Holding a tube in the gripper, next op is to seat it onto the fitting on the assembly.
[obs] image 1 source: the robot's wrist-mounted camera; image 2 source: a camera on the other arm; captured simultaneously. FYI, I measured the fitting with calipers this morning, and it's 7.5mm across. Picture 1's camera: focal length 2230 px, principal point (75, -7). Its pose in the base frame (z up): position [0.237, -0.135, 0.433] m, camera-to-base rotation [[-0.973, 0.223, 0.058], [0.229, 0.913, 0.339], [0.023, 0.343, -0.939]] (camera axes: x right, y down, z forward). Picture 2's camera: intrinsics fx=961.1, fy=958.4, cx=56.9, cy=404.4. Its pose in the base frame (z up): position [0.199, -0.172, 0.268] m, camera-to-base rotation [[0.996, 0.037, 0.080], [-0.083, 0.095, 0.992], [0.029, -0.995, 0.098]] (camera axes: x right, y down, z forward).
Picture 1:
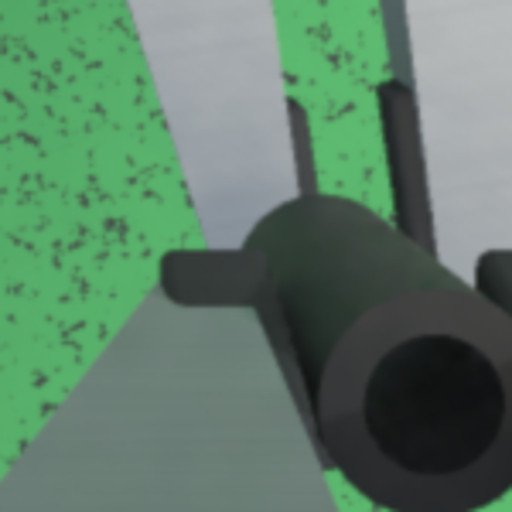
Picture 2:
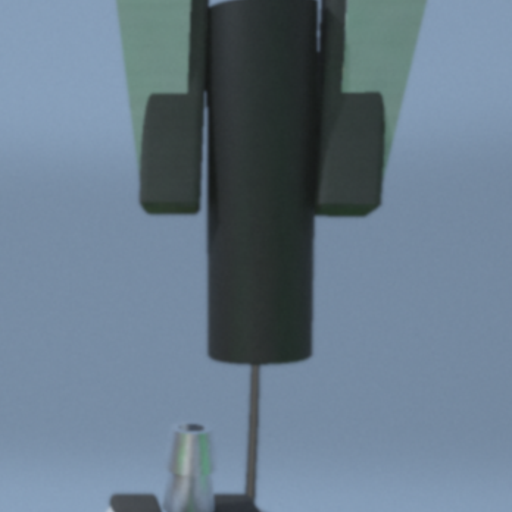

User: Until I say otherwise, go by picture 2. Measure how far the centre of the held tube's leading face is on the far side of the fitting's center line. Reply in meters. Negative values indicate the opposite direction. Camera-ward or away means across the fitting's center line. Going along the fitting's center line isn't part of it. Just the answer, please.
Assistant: -0.0085

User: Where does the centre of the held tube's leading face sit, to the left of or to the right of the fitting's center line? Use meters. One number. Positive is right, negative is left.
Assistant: 0.0083

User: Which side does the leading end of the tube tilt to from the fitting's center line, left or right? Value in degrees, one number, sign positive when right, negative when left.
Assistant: 2.8

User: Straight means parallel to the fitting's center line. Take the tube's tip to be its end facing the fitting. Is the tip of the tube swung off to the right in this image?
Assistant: Yes.

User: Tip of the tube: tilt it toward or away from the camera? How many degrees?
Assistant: Away, 3.3°

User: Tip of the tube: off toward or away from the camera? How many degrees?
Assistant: Toward, 3.3°
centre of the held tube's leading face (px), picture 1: (320, 279)
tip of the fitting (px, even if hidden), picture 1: (407, 373)
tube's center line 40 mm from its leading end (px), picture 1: (429, 399)
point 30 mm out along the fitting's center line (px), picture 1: (473, 441)
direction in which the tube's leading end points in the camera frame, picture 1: [-0.04, -0.04, 1.00]
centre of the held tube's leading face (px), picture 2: (259, 356)
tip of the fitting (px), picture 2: (191, 427)
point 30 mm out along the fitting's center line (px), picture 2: (200, 207)
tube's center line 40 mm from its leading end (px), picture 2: (261, 18)
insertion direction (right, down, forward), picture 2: [0.00, 0.96, 0.27]
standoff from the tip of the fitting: 0.0123 m
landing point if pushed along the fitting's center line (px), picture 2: (254, 450)
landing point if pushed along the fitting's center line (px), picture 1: (304, 262)
